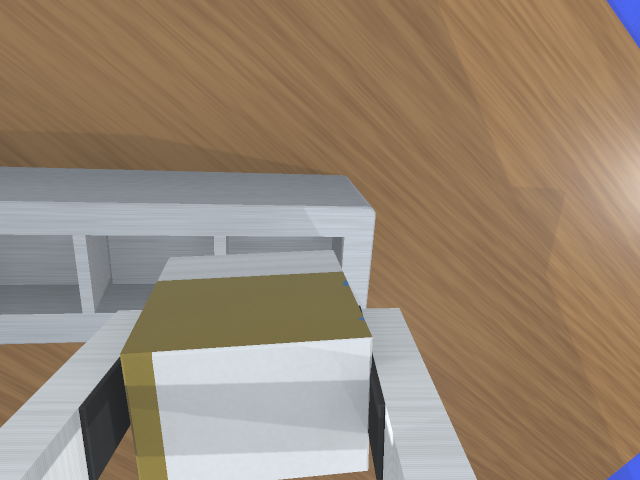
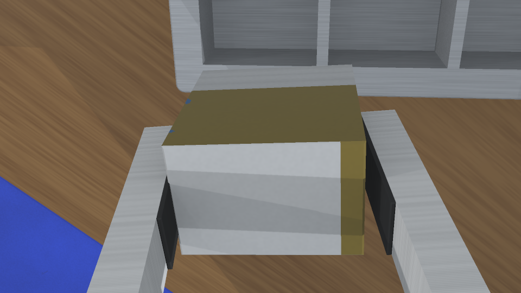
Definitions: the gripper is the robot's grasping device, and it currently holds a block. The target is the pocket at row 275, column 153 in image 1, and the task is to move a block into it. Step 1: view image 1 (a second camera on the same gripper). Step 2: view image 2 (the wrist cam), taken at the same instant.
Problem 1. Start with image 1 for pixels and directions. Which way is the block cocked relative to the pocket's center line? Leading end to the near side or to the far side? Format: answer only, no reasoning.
Far side
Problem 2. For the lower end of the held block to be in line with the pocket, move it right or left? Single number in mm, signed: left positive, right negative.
25
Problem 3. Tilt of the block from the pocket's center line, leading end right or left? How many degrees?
1 deg right
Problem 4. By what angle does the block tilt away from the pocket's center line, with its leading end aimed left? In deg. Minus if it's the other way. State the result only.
-1
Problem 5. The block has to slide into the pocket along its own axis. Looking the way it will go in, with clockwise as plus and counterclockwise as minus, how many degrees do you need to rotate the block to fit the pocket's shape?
+3°
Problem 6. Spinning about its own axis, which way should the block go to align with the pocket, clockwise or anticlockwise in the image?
It should go clockwise.
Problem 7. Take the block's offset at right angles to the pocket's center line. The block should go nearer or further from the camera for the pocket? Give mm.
Further, 18 mm.
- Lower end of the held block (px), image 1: [255, 303]
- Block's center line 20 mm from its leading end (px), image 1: [254, 355]
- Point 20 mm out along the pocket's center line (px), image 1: [137, 309]
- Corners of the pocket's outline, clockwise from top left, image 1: [85, 235], [213, 236], [215, 311], [94, 313]
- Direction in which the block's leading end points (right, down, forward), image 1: [-0.12, -0.31, 0.94]
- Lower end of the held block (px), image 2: [279, 113]
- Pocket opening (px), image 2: [390, 26]
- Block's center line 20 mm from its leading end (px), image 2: [273, 156]
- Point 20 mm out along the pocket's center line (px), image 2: [400, 44]
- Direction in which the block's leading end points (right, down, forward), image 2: [0.09, -0.47, 0.88]
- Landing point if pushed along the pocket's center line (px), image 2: [289, 64]
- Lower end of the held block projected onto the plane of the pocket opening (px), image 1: [254, 238]
